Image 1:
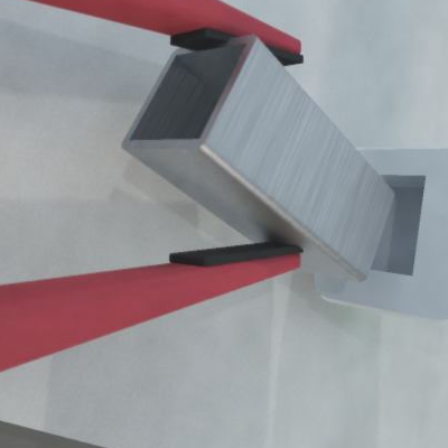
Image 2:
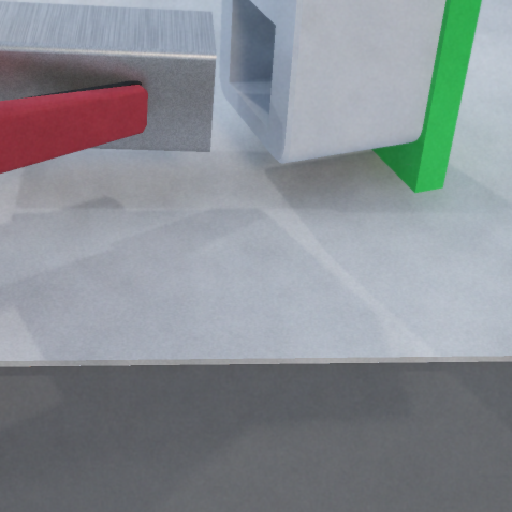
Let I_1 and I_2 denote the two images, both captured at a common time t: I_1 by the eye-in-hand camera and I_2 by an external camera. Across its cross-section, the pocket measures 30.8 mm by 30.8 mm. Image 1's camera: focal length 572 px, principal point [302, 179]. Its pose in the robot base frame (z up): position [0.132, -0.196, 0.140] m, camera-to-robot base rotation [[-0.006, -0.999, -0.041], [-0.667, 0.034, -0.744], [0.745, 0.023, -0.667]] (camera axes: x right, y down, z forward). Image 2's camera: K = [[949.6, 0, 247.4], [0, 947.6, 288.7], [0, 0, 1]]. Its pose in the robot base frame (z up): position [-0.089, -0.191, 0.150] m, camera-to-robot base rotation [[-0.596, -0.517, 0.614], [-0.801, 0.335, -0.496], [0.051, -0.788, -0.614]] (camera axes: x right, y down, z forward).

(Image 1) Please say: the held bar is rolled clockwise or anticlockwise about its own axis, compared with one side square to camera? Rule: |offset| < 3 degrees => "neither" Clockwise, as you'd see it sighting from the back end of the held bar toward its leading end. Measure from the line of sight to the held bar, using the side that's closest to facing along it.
Anticlockwise
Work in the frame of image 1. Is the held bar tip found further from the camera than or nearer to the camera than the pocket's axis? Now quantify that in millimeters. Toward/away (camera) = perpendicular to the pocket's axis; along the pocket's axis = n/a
2.7 mm further
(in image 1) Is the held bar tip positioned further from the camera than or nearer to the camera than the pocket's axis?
Further
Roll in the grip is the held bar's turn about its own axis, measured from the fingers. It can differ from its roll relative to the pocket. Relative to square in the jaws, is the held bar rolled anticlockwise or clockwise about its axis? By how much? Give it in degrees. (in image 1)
3 degrees clockwise
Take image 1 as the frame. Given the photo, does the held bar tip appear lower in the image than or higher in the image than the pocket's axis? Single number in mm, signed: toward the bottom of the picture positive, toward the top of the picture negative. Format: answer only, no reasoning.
5.7
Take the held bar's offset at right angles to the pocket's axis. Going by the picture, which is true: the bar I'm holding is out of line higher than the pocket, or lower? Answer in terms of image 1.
lower
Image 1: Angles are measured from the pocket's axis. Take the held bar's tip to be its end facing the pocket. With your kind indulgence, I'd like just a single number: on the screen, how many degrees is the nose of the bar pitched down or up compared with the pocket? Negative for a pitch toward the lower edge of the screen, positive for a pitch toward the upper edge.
-18°
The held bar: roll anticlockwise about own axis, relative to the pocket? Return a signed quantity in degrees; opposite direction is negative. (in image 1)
0
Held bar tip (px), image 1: [339, 230]
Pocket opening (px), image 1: [377, 221]
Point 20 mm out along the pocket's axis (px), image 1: [339, 210]
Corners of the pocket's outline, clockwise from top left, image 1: [346, 173], [425, 175], [412, 276], [332, 263]
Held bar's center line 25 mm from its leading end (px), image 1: [294, 189]
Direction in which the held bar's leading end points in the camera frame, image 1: [0.54, 0.51, 0.67]
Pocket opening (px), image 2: [250, 56]
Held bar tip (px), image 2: [210, 81]
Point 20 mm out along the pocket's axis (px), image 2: [184, 64]
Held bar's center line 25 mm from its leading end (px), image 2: [120, 77]
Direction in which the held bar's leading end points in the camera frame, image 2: [0.99, 0.02, 0.10]
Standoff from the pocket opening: 14.0 mm
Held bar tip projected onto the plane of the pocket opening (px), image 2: [257, 75]
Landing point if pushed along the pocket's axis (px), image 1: [365, 236]
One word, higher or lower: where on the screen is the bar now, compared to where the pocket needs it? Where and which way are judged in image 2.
lower
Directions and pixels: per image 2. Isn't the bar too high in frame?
No
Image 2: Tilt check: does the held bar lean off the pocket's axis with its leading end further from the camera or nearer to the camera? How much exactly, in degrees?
15 degrees nearer
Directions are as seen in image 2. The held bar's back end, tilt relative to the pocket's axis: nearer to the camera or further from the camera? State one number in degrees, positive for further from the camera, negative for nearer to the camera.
15
